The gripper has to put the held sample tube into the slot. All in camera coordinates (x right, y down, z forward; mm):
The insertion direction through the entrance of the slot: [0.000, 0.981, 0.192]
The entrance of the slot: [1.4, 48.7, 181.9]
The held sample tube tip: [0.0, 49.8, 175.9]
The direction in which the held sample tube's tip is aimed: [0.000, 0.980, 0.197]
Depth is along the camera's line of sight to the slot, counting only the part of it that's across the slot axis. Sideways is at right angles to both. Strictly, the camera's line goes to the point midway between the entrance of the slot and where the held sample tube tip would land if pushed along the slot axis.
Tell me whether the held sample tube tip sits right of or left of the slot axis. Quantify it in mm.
1 mm left
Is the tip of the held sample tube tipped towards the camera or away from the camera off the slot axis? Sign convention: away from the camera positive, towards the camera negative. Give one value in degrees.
0
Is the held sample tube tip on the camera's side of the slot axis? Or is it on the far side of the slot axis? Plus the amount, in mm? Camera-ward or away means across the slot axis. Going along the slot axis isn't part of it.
6 mm to the camera's side
